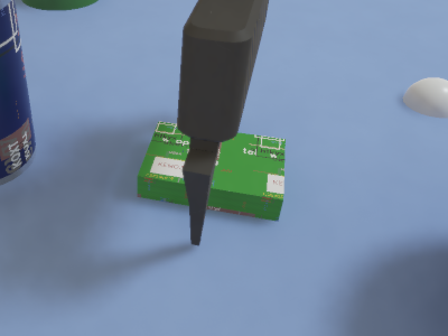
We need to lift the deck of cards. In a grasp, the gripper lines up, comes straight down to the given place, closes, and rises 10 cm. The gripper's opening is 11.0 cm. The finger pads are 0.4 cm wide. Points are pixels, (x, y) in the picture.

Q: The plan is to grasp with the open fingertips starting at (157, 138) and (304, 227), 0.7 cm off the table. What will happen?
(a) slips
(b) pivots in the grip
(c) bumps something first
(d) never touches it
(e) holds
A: c
